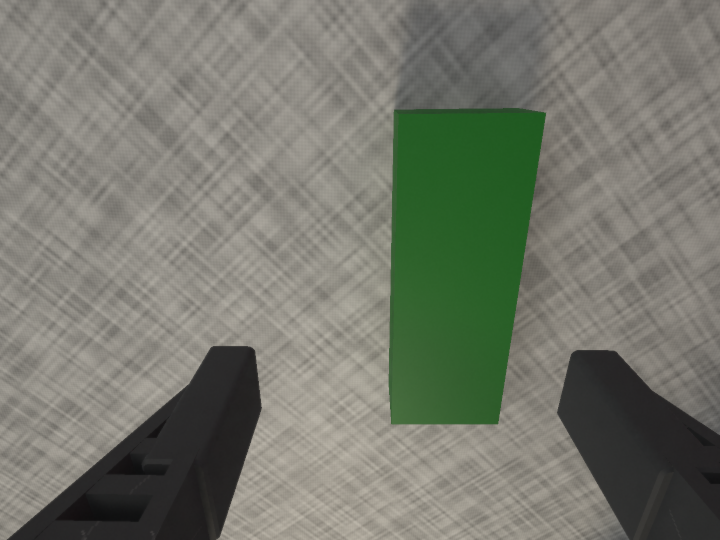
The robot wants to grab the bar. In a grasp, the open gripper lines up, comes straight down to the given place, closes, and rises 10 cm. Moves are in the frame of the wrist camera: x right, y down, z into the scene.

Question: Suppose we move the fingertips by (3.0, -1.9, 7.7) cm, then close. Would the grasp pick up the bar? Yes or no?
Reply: Yes

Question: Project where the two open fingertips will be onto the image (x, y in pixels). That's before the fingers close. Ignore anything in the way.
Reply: (378, 283) and (547, 284)

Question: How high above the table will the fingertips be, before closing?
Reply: 0.7 cm
